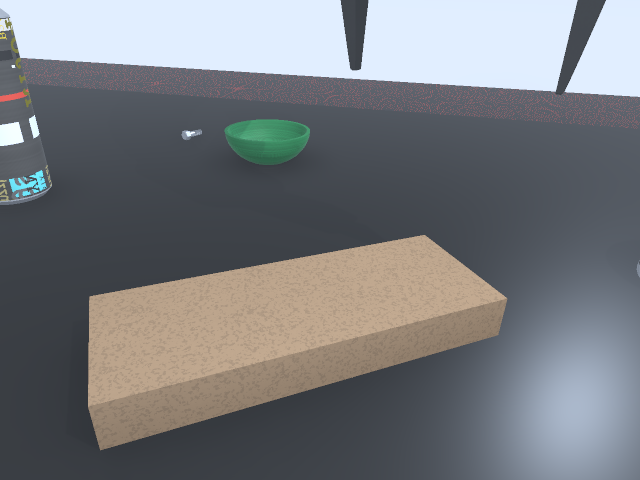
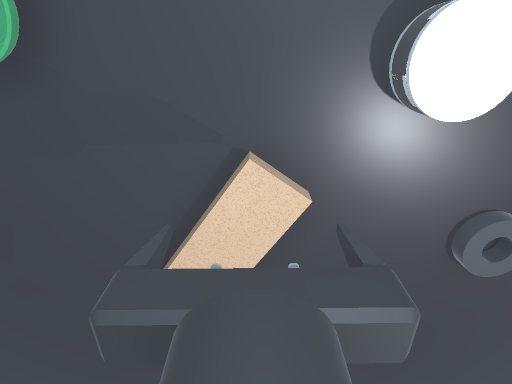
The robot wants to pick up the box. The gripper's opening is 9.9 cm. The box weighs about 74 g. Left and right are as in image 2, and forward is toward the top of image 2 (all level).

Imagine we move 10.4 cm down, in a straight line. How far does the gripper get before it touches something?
All the way
